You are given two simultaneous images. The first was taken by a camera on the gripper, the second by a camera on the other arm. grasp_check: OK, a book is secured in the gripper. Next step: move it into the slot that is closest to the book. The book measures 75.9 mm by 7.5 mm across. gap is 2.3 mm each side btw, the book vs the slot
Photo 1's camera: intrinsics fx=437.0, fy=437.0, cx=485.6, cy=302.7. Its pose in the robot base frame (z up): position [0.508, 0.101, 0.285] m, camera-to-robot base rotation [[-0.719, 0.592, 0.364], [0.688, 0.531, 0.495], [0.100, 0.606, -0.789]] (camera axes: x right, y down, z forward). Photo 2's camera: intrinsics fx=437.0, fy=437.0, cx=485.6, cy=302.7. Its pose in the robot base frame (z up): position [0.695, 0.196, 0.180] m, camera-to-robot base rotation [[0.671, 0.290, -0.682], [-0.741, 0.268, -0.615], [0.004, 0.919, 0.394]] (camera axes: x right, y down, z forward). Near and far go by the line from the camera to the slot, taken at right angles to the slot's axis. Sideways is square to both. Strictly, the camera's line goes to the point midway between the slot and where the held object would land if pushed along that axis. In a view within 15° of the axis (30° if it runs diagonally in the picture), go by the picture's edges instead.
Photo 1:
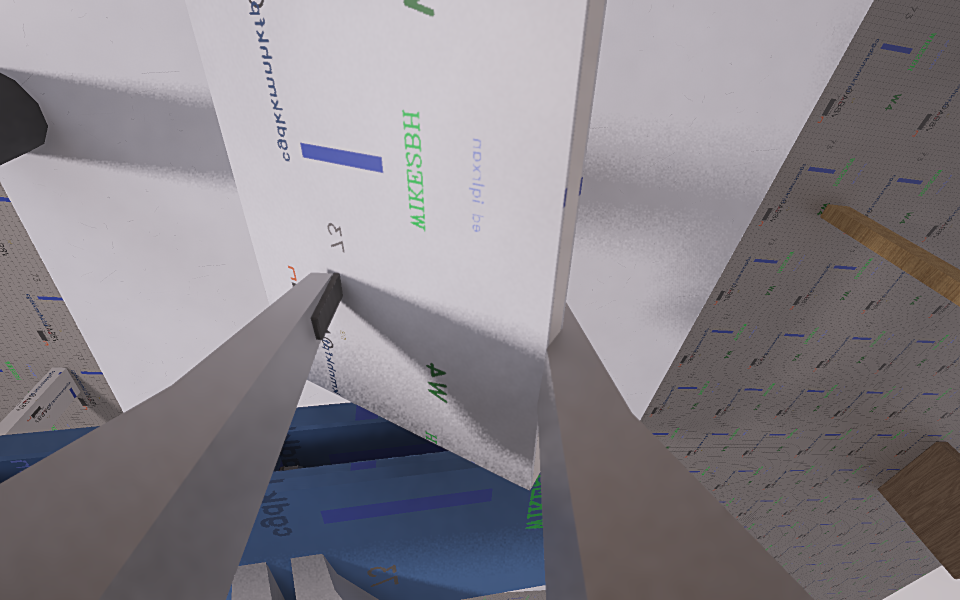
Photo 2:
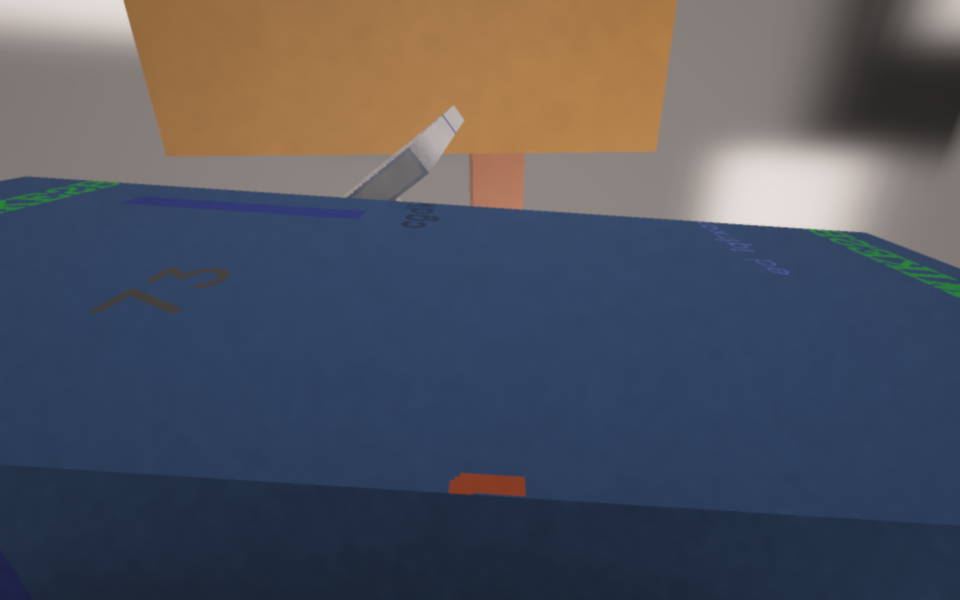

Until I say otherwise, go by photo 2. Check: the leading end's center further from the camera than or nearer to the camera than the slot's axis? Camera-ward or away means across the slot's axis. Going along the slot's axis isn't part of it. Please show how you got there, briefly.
Photo 2: leading end at (309,246), slot at (271,256)
Photo 1: leading end at (400,412), slot at (423,433)
Let g be the gap along the axis, d the offset away from photo 2's camera, and s the offset downward in photo 2
s ≈ 3.9 mm
In photo 2 it looks 8.7 mm out along the axis: 0.55 g - 0.83 d + 0.02 s = 8.7
In photo 1 it looks -5.4 mm across the axis (right is positive): 0.78 d - 0.62 s = -5.4
Solving: g = 9.9 mm, d = -3.8 mm
Answer: nearer
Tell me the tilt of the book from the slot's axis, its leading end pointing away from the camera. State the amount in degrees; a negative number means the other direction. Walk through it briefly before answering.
Leading end at (309,246)
50 mm back along its center line: (363,195)
If it were straight, that would be at (362,203)
The difference has a component of 6.0 px nearer to the camera
At about 2.57 px/mm, that's 6.0 / 2.57 = 2.3 mm
Its rear end leans asin(2.3 / 50) = 3° that way, so its leading end points further from the camera
Answer: 3
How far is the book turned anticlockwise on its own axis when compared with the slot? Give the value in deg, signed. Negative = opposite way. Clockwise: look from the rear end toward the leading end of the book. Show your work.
Across its leading end, its midline runs from (299,235) to (320,257)
Matched to the slot, that would run from (307,233) to (311,260)
So it's rolled about 40° clockwise
Answer: -40
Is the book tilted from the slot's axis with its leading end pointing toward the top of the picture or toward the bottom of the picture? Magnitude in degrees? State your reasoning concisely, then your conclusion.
Leading end at (309,246)
50 mm back along its center line: (363,195)
If it were straight, that would be at (362,203)
The difference has a component of 6.0 px toward the top of the picture
At about 2.92 px/mm, that's 6.0 / 2.92 = 2.1 mm
Its rear end leans asin(2.1 / 50) = 2° that way, so its leading end points toward the bottom of the picture
Answer: 2° down
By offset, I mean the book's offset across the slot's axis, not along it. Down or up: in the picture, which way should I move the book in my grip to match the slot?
up
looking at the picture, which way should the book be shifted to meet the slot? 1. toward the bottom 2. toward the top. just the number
2
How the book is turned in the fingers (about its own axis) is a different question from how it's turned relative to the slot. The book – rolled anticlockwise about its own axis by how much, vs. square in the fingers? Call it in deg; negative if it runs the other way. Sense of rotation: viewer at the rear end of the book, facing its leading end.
-28
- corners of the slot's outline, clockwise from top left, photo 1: (270,431), (558,402), (572,435), (259,471)
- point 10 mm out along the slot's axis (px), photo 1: (422,408)
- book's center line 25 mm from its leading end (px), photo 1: (391,332)
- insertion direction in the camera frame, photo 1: [-0.04, 0.82, 0.57]
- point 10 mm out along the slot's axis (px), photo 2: (288,243)
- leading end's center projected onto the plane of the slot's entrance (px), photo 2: (294,259)
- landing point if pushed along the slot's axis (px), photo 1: (403,437)
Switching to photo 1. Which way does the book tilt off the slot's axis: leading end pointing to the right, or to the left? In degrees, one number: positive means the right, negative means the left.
1
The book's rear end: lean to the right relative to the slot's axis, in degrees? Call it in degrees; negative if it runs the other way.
-1
